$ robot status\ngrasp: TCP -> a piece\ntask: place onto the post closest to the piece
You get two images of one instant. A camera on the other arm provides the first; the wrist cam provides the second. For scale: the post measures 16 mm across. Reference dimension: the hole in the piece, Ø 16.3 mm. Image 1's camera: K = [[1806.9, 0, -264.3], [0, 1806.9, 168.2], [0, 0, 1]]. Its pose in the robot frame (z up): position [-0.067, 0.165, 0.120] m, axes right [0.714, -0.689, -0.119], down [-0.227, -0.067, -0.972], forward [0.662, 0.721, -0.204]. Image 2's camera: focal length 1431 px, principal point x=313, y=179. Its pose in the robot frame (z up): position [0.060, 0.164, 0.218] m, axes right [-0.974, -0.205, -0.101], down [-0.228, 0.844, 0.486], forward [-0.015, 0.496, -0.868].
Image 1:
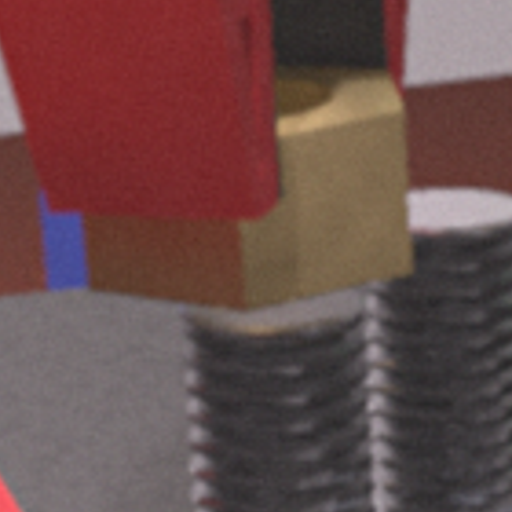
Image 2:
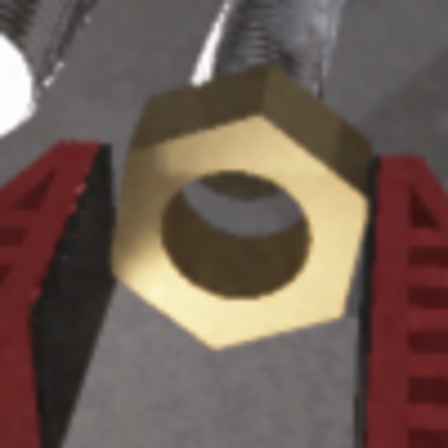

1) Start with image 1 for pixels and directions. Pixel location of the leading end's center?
x=245, y=256
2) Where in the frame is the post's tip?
x=270, y=299
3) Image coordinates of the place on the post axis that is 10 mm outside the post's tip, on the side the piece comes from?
x=263, y=186
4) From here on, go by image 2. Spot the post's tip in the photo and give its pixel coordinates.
x=241, y=145
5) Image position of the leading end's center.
x=249, y=174
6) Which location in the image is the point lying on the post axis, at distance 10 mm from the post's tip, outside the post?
x=228, y=187
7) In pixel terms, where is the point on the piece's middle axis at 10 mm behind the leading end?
x=239, y=219
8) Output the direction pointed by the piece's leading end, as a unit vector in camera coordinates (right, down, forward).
[0.06, -0.49, 0.87]
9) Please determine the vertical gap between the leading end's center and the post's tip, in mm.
4.2 mm
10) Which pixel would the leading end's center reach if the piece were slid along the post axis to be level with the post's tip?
x=254, y=157
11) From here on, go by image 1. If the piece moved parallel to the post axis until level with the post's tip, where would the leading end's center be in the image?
x=248, y=303
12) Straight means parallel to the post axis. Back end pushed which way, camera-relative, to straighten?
Away from the camera.
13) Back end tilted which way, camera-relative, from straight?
Toward the camera.
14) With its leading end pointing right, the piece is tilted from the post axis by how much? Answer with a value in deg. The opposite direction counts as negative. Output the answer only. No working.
+1
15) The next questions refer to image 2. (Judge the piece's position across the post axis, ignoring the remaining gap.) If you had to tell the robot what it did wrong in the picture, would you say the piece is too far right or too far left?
I'd say it's too far right.
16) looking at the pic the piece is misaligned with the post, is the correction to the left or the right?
to the left
